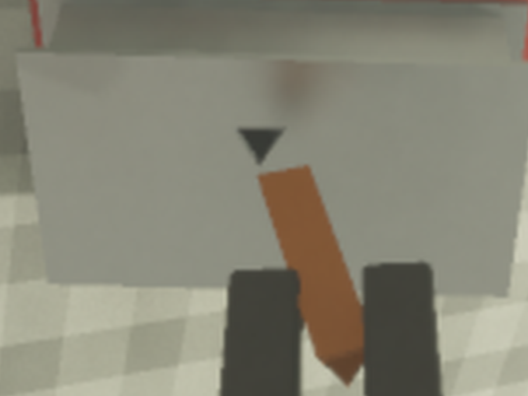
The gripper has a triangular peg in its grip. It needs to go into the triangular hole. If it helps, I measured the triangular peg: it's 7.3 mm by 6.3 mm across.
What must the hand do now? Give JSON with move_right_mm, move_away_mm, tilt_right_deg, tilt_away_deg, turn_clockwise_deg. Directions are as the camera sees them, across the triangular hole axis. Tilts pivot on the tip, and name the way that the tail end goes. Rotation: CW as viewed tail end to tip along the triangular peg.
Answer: {"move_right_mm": -3.8, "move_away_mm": 0.3, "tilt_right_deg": -14, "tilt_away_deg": 0, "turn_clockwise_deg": 5}
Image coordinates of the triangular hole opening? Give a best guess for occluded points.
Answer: (258,141)
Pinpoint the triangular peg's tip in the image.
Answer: (283,180)
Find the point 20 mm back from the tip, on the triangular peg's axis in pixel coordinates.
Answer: (316,274)
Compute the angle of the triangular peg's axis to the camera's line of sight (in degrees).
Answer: 39
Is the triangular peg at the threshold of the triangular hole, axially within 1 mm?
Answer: no
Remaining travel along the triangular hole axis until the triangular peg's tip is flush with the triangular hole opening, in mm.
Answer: 9.3 mm
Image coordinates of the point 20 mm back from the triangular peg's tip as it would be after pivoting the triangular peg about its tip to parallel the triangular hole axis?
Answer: (276,273)
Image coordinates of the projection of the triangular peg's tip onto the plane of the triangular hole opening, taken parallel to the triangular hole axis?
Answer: (285,141)
